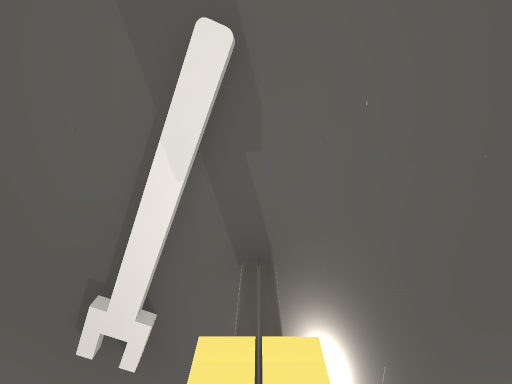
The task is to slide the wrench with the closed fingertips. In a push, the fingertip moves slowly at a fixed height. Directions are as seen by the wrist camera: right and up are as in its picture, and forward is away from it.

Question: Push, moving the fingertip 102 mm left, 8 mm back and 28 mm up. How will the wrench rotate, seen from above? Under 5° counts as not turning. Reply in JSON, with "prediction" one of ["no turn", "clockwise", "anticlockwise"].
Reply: {"prediction": "clockwise"}
